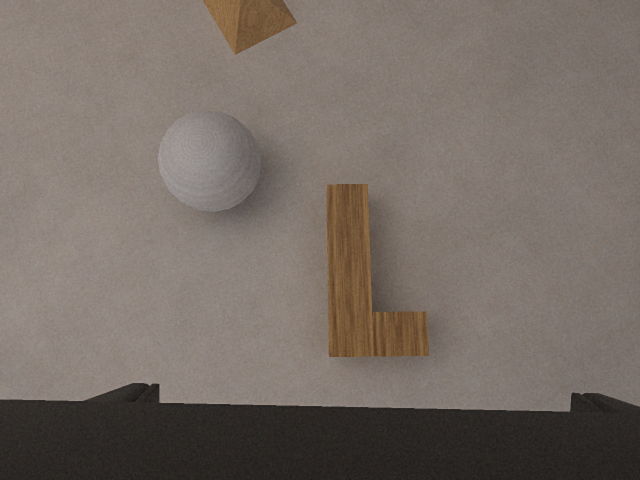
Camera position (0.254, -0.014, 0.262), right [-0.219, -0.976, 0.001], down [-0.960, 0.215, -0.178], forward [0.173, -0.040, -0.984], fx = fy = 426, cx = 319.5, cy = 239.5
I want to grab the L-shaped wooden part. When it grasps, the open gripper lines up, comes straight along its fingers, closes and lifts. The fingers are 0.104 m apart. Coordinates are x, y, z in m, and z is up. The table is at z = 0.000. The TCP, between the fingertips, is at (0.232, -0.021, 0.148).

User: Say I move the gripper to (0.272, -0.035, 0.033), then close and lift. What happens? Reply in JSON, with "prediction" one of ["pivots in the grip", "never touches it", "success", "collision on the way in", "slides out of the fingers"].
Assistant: {"prediction": "never touches it"}

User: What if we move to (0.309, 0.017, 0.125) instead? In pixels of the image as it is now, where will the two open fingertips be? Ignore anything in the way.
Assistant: (37, 170) and (347, 177)
